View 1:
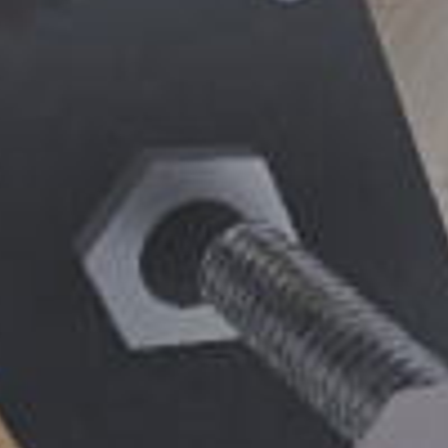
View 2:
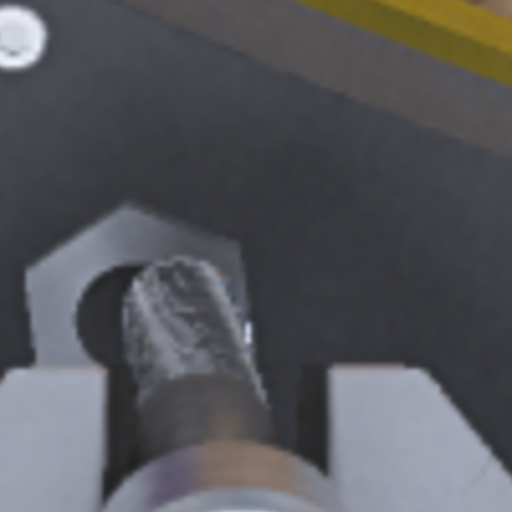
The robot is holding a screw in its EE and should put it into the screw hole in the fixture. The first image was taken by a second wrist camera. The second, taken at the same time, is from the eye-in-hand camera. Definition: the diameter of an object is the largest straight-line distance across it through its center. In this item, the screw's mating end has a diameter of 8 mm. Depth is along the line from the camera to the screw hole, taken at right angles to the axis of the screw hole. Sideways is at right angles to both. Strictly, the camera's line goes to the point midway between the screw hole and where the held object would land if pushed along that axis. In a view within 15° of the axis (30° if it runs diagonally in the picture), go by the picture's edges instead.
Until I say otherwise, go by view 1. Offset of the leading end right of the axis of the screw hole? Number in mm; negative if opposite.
1.9
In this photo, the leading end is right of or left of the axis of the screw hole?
Right
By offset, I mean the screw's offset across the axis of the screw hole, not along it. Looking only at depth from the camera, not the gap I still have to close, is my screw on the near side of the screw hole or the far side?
It's on the far side.
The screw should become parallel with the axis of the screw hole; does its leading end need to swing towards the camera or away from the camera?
Away
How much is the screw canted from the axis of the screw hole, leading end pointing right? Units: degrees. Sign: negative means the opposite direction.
0
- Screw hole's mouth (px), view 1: (196, 254)
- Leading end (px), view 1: (243, 265)
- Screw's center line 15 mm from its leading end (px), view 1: (360, 370)
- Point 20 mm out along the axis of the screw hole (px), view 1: (340, 392)
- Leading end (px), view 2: (180, 307)
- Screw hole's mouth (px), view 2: (139, 321)
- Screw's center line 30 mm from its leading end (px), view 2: (209, 472)
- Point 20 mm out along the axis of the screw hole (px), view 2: (124, 420)
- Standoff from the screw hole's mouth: 1.4 mm
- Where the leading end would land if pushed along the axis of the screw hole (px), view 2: (180, 302)
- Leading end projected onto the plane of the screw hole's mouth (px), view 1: (234, 257)
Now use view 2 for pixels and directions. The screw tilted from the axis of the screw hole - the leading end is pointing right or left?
Left
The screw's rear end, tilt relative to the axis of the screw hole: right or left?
Right
